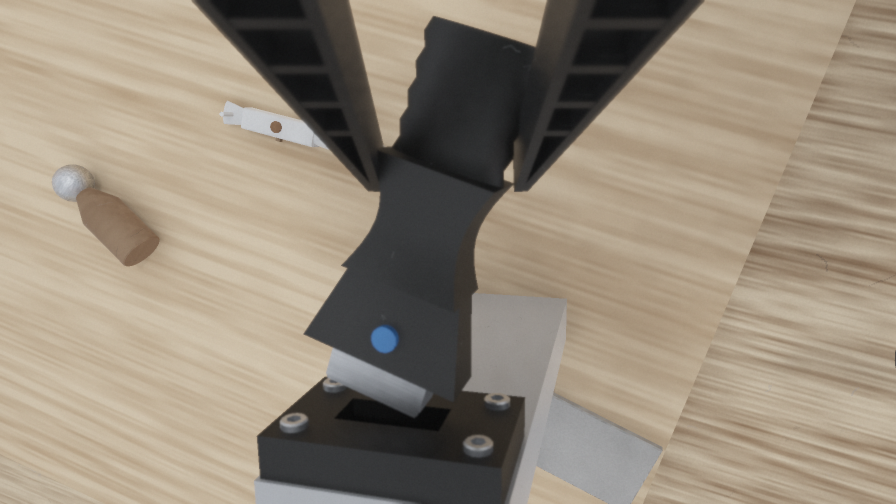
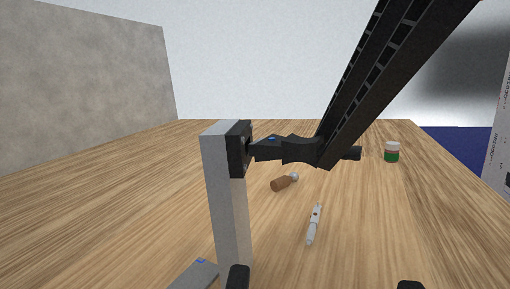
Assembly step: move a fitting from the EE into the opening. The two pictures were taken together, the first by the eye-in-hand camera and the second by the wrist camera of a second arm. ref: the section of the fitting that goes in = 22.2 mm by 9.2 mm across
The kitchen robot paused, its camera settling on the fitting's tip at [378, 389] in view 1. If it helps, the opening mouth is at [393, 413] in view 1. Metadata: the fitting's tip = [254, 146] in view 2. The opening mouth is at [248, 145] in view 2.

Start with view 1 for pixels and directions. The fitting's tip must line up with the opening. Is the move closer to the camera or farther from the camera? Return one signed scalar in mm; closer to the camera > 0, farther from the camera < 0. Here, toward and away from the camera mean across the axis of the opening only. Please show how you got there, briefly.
View 1: tip at [378, 389], opening at [393, 413]
View 2: tip at [254, 146], opening at [248, 145]
Let g be the gap along the axis, d the offset away from view 1's camera, and s the offset to the right in view 1
s ≈ -3.1 mm
In view 1 it looks 5.4 mm out along the axis: 0.9 g + 0.44 d + 0.01 s = 5.4
In view 2 it looks 0.6 mm across the axis (down is positive): 0.78 d + 0.63 s = 0.6
Solving: g = 4.4 mm, d = 3.3 mm
Answer: 3.3
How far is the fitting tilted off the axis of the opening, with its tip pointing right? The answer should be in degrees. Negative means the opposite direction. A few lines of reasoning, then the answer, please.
Tip at [378, 389]
50 mm back along its center line: [444, 173]
If it were straight, that would be at [370, 160]
The difference has a component of 72.0 px right
At about 4.99 px/mm, that's 72.0 / 4.99 = 14.4 mm
Its back end leans asin(14.4 / 50) = 17° that way, so its tip points left
Answer: -17
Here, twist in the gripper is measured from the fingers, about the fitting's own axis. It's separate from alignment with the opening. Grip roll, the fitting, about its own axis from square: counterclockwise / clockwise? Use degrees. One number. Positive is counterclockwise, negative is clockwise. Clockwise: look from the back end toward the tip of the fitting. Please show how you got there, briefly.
Across its tip, its midline runs from [336, 370] to [421, 408]
Square in the fingers, that would run from [331, 376] to [424, 401]
So it's rolled about 18° clockwise
Answer: -18
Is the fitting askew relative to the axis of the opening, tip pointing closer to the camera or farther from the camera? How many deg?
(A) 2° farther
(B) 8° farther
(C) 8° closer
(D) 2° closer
B
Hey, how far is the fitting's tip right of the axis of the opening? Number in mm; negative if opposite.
-3.1
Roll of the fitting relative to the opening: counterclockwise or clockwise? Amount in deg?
clockwise, 3°
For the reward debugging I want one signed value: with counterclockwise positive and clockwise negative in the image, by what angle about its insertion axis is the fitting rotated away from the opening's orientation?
-3°
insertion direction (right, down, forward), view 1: [0.01, 0.98, 0.20]
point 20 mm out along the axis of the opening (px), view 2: [273, 144]
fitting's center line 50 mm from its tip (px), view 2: [318, 150]
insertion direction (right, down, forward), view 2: [-0.99, 0.03, 0.14]
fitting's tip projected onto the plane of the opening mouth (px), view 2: [249, 146]
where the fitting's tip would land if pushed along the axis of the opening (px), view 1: [379, 407]
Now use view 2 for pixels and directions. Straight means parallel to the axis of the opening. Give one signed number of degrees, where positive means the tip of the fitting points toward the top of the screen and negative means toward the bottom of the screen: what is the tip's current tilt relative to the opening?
5
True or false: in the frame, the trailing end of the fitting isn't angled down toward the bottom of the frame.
False
